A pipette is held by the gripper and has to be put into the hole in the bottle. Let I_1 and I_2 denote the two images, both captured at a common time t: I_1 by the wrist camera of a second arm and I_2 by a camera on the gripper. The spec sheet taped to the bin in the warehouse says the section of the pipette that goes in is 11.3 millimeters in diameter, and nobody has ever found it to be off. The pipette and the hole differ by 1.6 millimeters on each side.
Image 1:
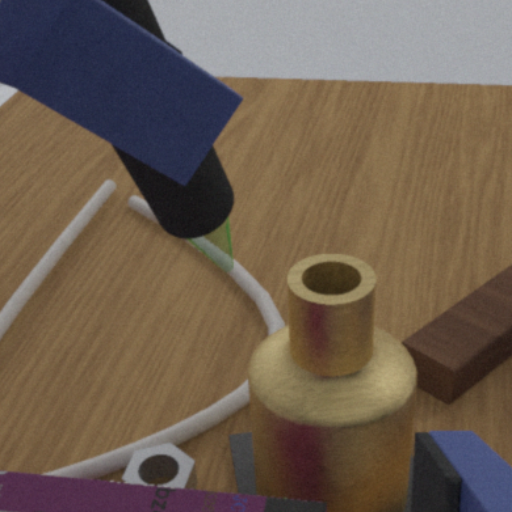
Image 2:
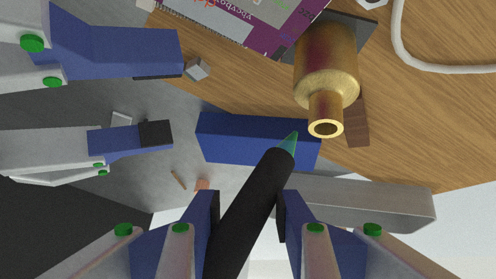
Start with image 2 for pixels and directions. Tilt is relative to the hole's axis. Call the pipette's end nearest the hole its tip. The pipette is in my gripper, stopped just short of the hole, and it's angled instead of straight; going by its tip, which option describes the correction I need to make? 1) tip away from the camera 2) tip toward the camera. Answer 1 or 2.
2

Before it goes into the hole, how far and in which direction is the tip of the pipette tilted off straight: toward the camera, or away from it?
22.3° away from the camera

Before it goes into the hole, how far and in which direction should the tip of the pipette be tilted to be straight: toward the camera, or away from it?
22.3° toward the camera

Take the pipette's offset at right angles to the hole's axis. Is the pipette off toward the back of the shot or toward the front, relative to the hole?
Toward the front

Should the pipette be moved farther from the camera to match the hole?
Yes

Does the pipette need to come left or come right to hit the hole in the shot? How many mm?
Right, 15.9 mm

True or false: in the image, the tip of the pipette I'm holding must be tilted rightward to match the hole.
False

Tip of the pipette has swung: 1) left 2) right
2
